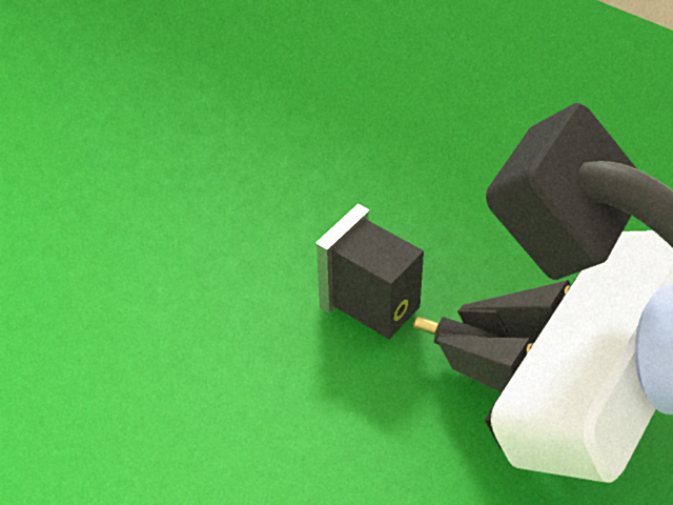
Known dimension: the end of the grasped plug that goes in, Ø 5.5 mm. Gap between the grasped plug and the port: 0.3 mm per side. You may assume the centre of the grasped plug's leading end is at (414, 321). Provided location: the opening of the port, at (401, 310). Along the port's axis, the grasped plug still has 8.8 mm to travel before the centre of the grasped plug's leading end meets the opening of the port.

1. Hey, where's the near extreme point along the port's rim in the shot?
(398, 309)
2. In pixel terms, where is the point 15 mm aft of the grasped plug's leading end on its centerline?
(447, 332)
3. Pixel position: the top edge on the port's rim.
(404, 304)
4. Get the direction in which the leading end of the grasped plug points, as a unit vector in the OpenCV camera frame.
[-0.92, -0.30, 0.26]
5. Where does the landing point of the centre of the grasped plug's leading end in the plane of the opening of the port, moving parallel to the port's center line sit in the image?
(398, 312)
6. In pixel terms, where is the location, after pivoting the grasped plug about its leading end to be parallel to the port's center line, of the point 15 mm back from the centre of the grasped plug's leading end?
(443, 338)
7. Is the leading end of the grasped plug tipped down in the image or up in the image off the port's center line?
Down
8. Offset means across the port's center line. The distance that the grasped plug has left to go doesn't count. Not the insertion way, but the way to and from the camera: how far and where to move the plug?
2 mm farther from the camera
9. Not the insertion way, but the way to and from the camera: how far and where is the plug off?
2 mm too close to the camera
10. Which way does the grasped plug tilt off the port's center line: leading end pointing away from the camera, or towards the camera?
Towards
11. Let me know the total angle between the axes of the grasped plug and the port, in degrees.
15.2°
